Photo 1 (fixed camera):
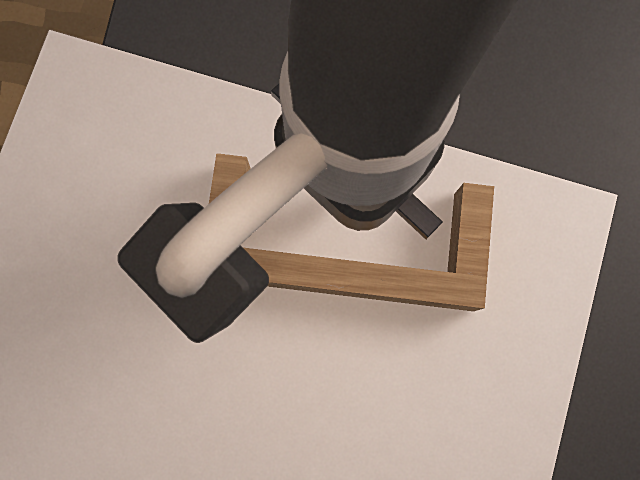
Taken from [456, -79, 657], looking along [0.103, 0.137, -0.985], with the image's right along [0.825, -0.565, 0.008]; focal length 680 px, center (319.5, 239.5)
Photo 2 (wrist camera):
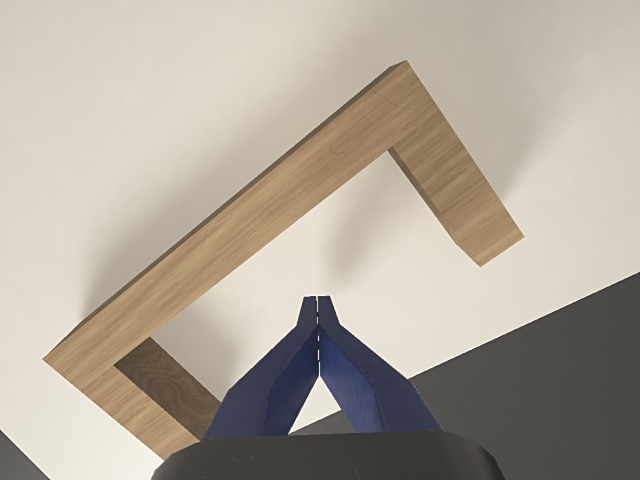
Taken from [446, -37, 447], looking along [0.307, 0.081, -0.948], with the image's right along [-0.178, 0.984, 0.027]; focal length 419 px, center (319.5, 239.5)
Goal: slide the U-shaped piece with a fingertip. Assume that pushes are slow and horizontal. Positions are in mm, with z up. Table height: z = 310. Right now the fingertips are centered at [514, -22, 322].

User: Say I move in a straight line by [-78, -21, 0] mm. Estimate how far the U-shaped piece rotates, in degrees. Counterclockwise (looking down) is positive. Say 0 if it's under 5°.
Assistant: 23
